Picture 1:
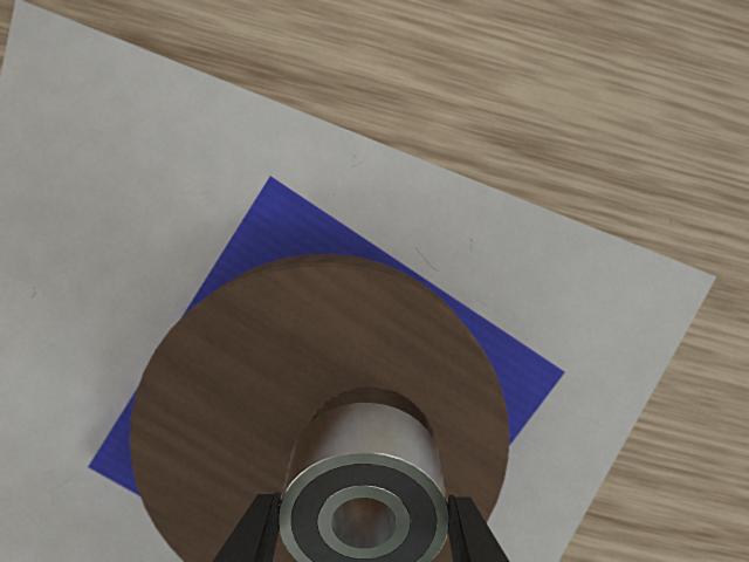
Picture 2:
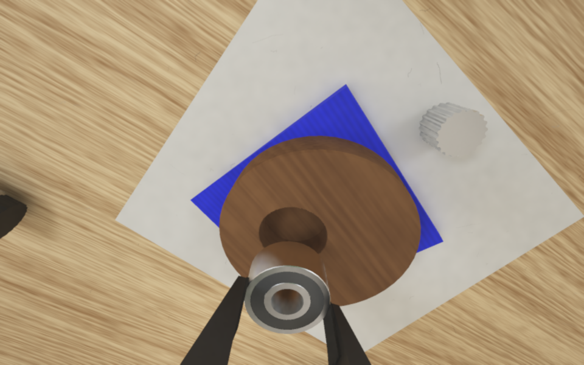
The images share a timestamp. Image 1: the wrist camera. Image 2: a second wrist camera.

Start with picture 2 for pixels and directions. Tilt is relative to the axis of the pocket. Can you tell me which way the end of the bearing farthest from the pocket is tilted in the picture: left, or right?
Right
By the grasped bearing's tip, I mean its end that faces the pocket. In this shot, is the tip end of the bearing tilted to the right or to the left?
It's tilted to the left.
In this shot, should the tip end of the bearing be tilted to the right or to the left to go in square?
It should be tilted to the right.
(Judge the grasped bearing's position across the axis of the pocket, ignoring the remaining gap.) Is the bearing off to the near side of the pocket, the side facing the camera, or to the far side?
far
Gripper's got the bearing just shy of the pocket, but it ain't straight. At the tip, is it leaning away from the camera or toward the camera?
Away
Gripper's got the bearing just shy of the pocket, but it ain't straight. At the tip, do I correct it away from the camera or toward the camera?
Toward
